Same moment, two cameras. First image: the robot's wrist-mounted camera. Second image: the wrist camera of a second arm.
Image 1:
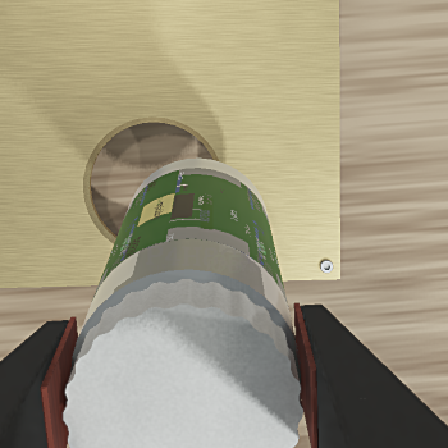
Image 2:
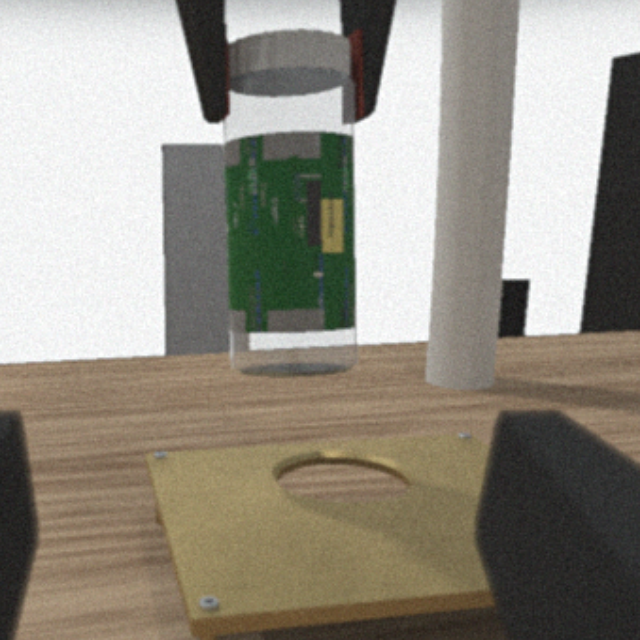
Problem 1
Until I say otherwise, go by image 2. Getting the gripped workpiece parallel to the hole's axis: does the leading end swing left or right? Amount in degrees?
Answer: 3° left

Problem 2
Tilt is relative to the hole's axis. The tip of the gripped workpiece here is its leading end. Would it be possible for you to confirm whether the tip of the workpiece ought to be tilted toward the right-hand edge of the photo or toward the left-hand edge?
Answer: It ought to be tilted toward the left-hand edge.

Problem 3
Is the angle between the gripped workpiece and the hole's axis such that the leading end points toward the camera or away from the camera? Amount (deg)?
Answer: 7° toward

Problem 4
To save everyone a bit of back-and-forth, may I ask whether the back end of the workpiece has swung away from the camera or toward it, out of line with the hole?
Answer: Away

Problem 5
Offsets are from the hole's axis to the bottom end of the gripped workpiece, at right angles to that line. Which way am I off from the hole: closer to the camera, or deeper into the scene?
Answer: Deeper into the scene.

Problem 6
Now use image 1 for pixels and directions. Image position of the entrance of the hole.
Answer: (154, 187)

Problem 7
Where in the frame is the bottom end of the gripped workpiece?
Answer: (197, 225)

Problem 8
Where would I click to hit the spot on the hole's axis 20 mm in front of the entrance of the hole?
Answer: (148, 195)

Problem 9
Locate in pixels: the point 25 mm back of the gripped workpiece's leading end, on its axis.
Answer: (196, 251)

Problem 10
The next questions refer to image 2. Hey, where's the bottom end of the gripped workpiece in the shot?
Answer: (294, 369)

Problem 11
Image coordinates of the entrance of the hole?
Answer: (342, 474)

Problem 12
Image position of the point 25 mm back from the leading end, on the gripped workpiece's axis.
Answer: (292, 302)

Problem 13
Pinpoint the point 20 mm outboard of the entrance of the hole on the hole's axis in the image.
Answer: (344, 425)

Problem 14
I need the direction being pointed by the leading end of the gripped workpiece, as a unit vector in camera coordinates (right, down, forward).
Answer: [0.04, 0.99, 0.14]

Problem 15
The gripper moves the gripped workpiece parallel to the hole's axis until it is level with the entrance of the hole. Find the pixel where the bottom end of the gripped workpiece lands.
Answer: (291, 471)

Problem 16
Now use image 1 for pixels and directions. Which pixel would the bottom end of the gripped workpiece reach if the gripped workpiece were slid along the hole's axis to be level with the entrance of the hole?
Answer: (202, 205)

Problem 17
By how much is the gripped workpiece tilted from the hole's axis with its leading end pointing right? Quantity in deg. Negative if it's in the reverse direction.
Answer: -1
